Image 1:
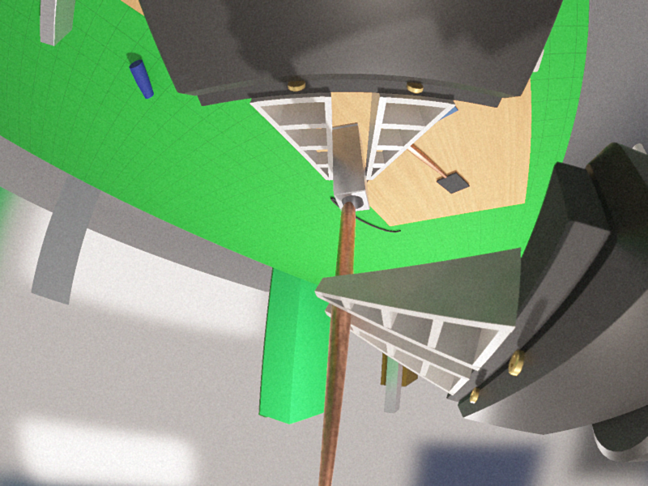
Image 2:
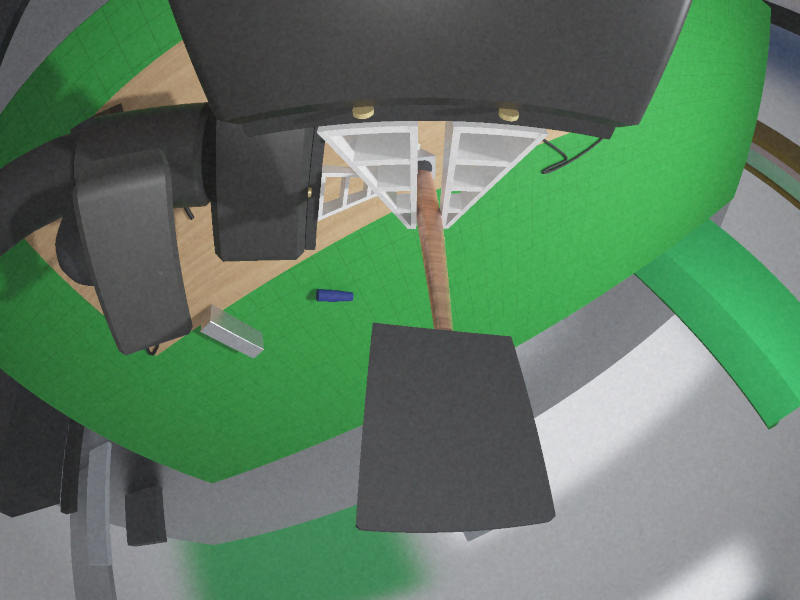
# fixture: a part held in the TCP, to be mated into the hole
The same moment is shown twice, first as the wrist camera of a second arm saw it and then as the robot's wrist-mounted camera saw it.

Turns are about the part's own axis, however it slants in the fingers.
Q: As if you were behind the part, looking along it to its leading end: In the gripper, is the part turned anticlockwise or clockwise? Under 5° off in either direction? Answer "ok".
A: clockwise
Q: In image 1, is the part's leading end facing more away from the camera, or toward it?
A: away
